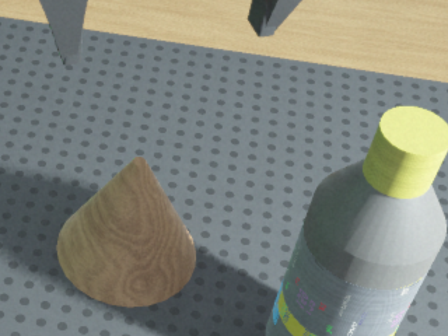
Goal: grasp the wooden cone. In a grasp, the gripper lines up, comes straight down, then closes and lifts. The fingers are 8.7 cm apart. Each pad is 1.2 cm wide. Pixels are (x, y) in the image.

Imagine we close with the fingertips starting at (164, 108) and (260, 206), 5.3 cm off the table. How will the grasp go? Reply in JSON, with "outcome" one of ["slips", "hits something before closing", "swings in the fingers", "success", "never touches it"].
{"outcome": "never touches it"}
